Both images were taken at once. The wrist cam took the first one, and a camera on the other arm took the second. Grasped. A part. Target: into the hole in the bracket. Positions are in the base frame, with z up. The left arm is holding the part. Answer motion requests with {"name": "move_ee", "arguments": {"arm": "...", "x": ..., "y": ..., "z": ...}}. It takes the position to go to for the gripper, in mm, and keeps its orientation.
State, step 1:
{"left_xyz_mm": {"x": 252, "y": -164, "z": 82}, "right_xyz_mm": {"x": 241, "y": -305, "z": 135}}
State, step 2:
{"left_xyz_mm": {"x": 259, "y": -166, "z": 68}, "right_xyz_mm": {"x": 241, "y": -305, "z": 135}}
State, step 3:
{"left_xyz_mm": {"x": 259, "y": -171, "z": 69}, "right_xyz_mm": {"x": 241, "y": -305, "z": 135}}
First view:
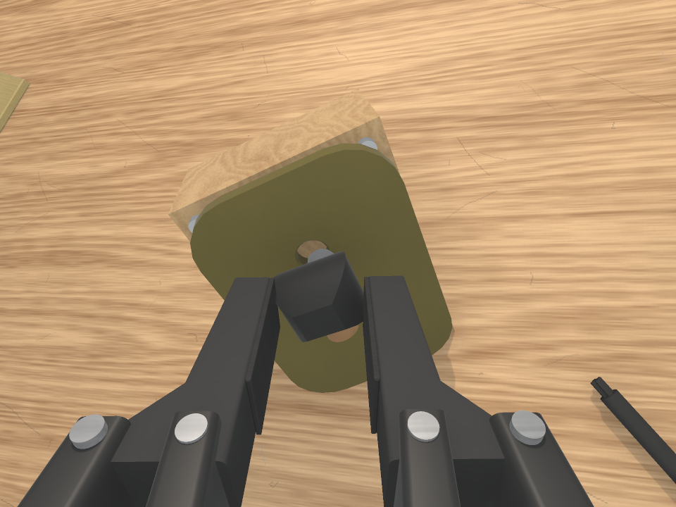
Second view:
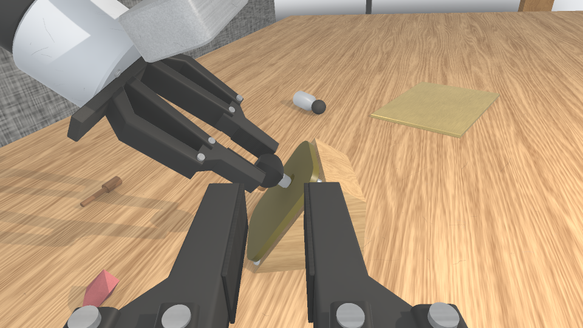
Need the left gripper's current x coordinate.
259 mm
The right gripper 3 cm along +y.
{"name": "move_ee", "arguments": {"arm": "right", "x": 241, "y": -275, "z": 135}}
